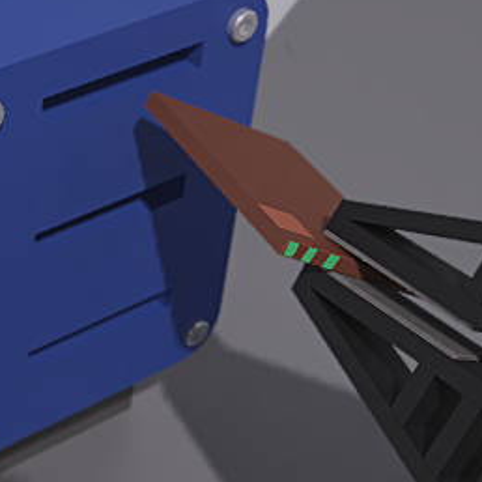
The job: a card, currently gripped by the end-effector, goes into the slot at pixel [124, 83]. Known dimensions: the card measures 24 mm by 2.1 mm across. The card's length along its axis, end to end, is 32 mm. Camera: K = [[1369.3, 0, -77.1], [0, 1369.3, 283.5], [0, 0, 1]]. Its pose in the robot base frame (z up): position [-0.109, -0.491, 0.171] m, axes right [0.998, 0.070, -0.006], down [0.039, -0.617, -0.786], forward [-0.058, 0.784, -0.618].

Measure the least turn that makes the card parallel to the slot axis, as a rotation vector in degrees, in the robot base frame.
[0, 0, 14]
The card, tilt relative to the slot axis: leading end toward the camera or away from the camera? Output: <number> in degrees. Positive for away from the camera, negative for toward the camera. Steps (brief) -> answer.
If it were straight, the card would be seen about 54° from end-on
It's seen about 44° from end-on
Its rear end leans 54 - 44 = 10° toward the camera, so its leading end points away from the camera
Answer: 10
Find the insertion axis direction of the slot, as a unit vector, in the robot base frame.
[-0.61, 0.79, 0.00]
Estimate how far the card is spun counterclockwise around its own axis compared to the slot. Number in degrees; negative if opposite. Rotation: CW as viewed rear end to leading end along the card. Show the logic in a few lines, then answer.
Across its leading end, its midline runs from [213, 130] to [222, 116]
Matched to the slot, that would run from [216, 130] to [218, 116]
So it's rolled about 29° clockwise
Answer: -29
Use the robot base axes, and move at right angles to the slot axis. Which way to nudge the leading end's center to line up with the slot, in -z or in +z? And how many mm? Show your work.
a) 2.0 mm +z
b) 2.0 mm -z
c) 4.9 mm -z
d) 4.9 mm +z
Move down in the image ≈ 2.0 mm, along [-0.50, -0.39, -0.77]
Move away from the camera ≈ -10.0 mm, along [0.61, 0.47, -0.64]
z: 2.0 × -0.77 + -10.0 × -0.64 = 4.9 mm
Answer: d
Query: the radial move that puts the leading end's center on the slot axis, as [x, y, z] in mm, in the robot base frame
[-7.1, -5.5, 4.8]
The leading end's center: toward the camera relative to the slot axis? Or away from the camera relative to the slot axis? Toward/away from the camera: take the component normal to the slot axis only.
Away
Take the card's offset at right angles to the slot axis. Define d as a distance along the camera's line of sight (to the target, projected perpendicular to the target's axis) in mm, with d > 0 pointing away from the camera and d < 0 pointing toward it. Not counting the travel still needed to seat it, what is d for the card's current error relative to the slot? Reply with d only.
10.0
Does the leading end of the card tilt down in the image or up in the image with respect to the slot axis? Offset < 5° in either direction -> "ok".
Up
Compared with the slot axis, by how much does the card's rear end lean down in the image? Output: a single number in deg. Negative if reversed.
10
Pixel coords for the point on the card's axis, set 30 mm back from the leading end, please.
[349, 260]
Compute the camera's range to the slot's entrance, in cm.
17.5 cm
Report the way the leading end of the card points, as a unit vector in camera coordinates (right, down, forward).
[-0.33, -0.59, 0.74]
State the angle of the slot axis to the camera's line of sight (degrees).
50°
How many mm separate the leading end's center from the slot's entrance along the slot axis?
8.1 mm
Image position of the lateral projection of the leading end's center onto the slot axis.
[167, 111]
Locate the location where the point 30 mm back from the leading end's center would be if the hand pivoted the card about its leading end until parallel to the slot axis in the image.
[403, 240]
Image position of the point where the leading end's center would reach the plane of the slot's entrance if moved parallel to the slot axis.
[174, 96]
